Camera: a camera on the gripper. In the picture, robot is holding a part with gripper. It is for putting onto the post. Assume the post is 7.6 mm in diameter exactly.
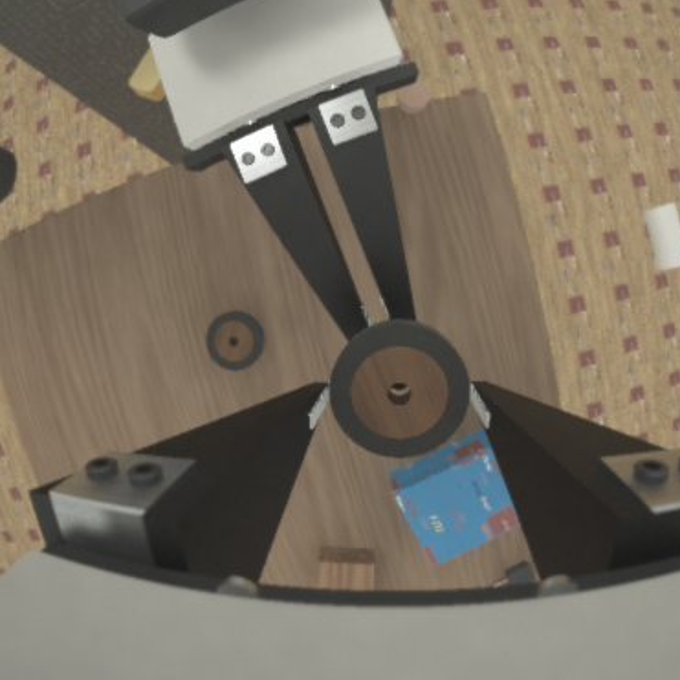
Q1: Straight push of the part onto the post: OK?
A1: Yes. It's lined up and straight, so slide it straight on.
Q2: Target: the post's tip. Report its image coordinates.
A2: (399, 381)
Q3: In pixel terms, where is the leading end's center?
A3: (399, 384)
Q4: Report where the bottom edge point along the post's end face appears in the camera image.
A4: (399, 390)
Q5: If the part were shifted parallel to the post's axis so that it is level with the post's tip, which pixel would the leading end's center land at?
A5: (399, 380)
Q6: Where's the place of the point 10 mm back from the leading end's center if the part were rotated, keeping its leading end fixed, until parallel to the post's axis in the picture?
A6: (399, 391)
